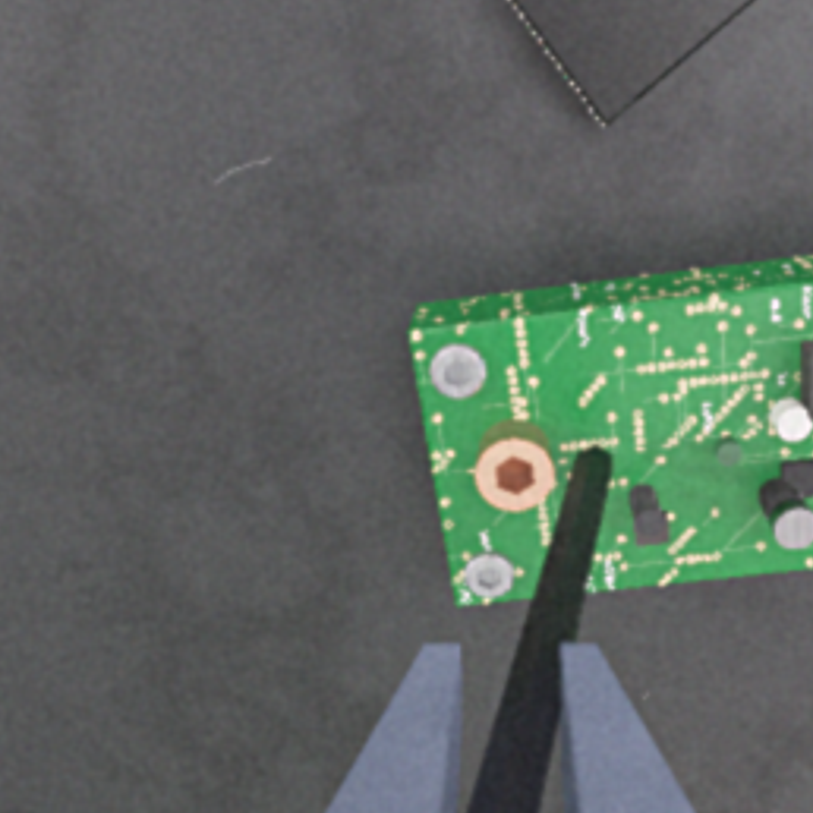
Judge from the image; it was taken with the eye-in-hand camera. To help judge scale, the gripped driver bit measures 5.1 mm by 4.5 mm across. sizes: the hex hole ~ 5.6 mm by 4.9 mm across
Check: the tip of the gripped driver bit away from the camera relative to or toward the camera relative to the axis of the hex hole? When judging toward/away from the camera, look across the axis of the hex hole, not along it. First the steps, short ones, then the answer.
Tip at (594, 461), hex hole at (514, 475)
Gap along the axis ≈ 0.5 mm
Pushed straight in, it lands at (594, 459)
Its miss has a component of 7.3 px toward the camera
Scale that way ≈ 7.38 px/mm
Offset = 7.3 / 7.38 = 1.0 mm
So: toward
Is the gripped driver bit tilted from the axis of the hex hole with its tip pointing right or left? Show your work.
Tip at (594, 461)
50 mm back along its center line: (524, 734)
If it were straight, that would be at (649, 730)
The difference has a component of 125.2 px left
At about 13.31 px/mm, that's 125.2 / 13.31 = 9.4 mm
Its rear end leans asin(9.4 / 50) = 11° that way, so its tip points right
So: right
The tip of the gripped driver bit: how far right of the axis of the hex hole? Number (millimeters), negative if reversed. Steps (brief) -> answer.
Tip at (594, 461), hex hole at (514, 475)
Gap along the axis ≈ 0.5 mm
Pushed straight in, it lands at (594, 459)
Its miss has a component of 81.1 px right
Scale that way ≈ 8.09 px/mm
Offset = 81.1 / 8.09 = 10.0 mm
So: 10.0
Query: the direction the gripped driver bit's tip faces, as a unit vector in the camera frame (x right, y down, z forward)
[0.19, -0.43, 0.88]
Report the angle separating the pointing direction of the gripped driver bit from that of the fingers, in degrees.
11°
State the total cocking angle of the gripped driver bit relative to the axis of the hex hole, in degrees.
11°
